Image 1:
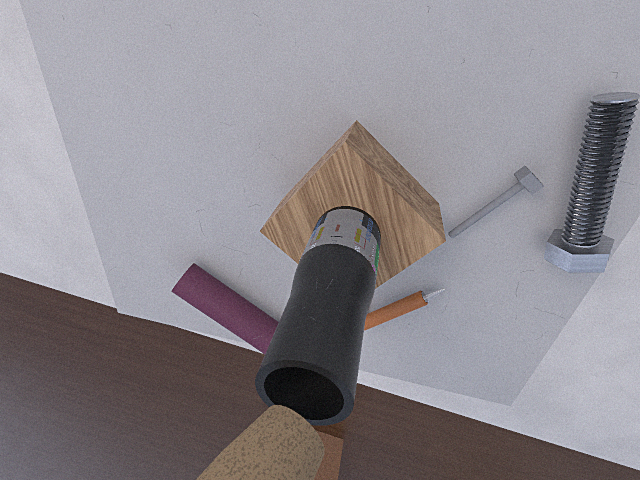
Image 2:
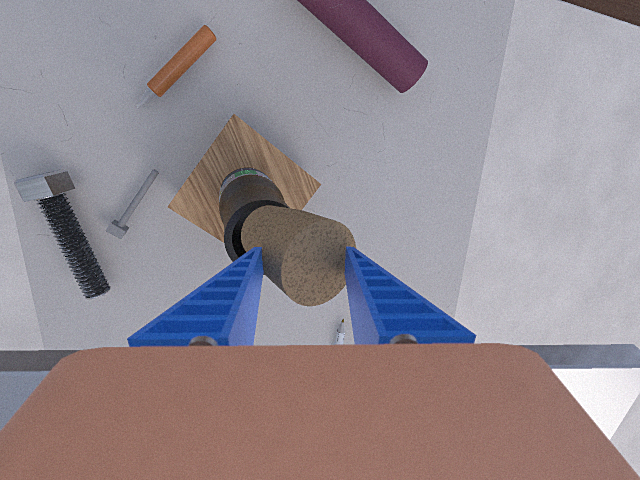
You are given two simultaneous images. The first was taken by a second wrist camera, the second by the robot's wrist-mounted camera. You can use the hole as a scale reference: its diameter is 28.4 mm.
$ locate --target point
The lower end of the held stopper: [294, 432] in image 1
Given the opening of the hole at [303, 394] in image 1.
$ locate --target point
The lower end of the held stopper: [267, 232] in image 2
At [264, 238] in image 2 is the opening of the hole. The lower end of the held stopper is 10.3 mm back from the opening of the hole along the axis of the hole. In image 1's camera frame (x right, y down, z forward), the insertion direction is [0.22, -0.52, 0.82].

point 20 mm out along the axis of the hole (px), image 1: [286, 454]
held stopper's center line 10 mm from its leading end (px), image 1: [275, 459]
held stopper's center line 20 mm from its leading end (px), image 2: [291, 247]
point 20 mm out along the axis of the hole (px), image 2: [270, 253]
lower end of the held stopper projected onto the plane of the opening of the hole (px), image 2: [264, 226]
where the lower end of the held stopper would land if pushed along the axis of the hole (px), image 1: [302, 404]

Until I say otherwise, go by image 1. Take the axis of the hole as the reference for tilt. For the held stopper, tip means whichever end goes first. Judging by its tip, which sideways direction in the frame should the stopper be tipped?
Left

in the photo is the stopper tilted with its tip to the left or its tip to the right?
right

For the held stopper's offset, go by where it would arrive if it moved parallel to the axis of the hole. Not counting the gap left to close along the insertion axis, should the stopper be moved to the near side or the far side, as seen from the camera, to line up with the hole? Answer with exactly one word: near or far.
near
